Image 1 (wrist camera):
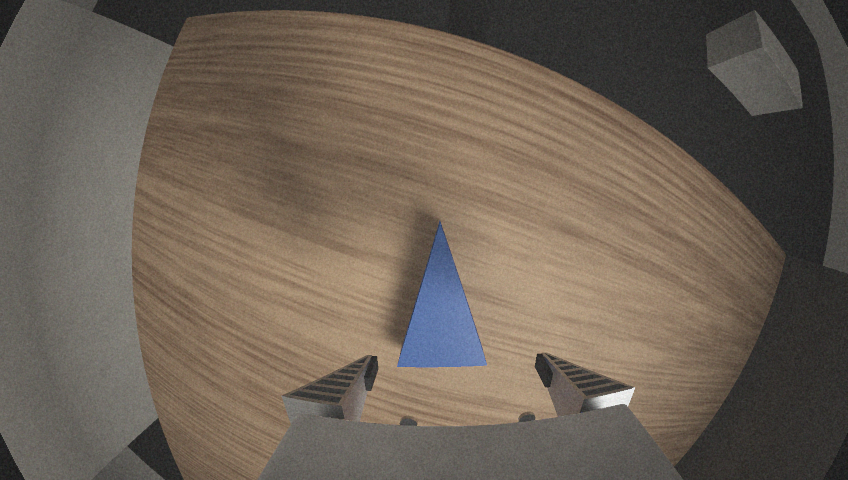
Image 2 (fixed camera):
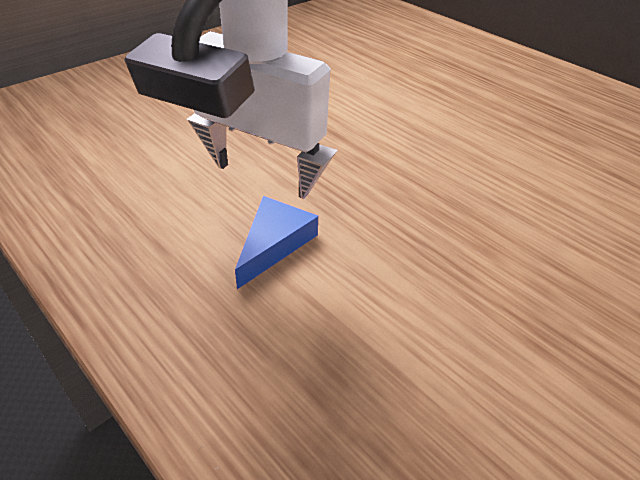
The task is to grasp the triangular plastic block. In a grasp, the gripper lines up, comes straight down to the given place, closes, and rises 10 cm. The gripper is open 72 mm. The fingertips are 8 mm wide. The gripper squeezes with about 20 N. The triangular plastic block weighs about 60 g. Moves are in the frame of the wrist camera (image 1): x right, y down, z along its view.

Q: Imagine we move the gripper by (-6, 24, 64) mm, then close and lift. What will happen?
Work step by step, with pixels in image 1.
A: Open fingertips: (385, 356) and (490, 356)
Their height above the table: 14 mm
Way in: clear.
The fingers overlap it by 10 mm from their tips.
Width at the pads: 58 mm
Once gripped, the pads press on it head-on.
Weight: about 60 g
Center of mass: (441, 317), 30 mm horizontally from the middle of where it's gripped
The pads can hold that.
Answer: It's held firmly, and lifts cleanly.

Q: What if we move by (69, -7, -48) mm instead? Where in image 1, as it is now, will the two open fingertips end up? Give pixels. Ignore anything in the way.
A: (577, 391) and (712, 354)

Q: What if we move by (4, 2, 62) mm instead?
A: (398, 326) and (507, 325)

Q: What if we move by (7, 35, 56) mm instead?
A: (402, 376) and (509, 374)

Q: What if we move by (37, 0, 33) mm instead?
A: (452, 338) and (571, 332)

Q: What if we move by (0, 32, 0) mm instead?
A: (381, 418) and (527, 416)

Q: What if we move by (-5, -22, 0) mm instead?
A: (364, 315) and (528, 314)

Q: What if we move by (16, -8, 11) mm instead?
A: (413, 339) and (557, 334)

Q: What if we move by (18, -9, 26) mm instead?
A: (419, 327) and (550, 323)
